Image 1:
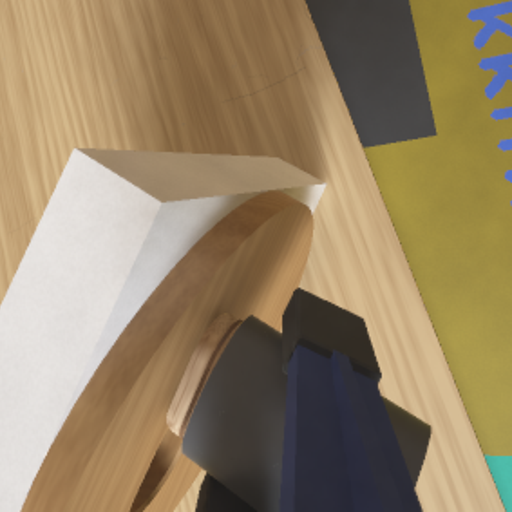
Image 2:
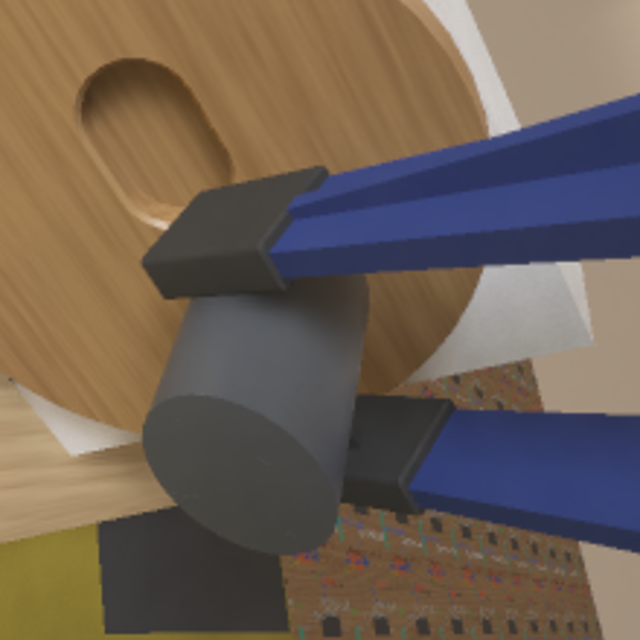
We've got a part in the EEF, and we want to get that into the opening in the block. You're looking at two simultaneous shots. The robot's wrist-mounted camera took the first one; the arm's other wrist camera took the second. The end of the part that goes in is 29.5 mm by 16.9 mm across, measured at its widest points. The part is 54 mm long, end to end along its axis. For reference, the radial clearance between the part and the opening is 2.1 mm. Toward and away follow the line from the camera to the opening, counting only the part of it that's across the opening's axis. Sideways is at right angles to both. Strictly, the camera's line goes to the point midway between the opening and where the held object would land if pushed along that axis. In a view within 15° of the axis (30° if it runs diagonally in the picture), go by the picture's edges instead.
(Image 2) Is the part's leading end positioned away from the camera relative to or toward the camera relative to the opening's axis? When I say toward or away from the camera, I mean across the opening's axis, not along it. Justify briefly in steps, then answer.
Image 2: leading end at [294, 258], opening at [153, 149]
Image 1: leading end at [197, 367], opening at [170, 451]
Let g be the gap along the axis, d the offset away from image 2's camera, and s the offset to the right in image 2
s ≈ 30.1 mm
In image 2 it looks 6.7 mm out along the axis: 0.52 g + 0.84 d - 0.16 s = 6.7
In image 1 it looks -5.5 mm out along the axis: 0.97 g + 0.03 d - 0.22 s = -5.5
Solving: g = 0.7 mm, d = 13.2 mm
Final answer: Away
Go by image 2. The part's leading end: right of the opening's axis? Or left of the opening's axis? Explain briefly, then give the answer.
Leading end at [294, 258], opening at [153, 149]
Gap along the axis ≈ 0.8 mm
Pushed straight in, it lands at [294, 255]
Its miss has a component of 168.8 px right
Scale that way ≈ 5.61 px/mm
Offset = 168.8 / 5.61 = 30.1 mm
Final answer: Right
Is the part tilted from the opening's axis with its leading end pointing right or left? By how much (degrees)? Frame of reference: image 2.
0°
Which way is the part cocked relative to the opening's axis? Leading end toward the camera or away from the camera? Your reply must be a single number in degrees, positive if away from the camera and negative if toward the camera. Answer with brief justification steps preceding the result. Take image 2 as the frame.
Leading end at [294, 258]
50 mm back along its center line: [242, 461]
If it were straight, that would be at [248, 454]
The difference has a component of 8.7 px away from the camera
At about 4.65 px/mm, that's 8.7 / 4.65 = 1.9 mm
Its tail end leans asin(1.9 / 50) = 2° that way, so its leading end points toward the camera
Final answer: -2
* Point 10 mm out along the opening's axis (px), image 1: [199, 476]
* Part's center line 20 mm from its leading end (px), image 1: [266, 414]
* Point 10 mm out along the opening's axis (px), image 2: [139, 177]
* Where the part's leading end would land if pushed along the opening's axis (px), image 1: [195, 365]
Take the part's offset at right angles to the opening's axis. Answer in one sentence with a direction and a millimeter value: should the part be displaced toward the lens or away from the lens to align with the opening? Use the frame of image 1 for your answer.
It should be displaced 27.3 mm away from the lens.
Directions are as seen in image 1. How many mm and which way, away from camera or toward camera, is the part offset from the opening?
27.3 mm toward the camera.
